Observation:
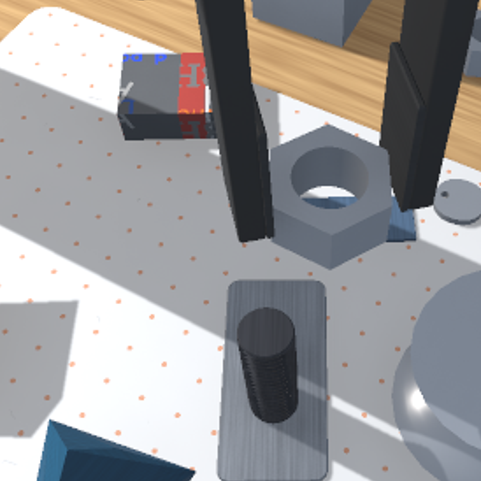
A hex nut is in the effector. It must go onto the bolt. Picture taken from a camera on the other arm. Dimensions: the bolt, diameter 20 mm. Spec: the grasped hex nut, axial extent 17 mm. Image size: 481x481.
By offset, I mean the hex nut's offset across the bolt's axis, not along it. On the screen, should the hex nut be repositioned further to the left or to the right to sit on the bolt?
It should be repositioned further to the left.

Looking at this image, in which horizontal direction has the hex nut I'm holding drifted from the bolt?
To the right.

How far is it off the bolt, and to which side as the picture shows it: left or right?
20.5 mm to the right

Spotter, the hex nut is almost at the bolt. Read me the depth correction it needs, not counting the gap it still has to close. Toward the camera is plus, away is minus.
+11.1 mm

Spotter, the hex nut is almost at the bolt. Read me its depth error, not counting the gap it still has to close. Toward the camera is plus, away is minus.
-11.1 mm
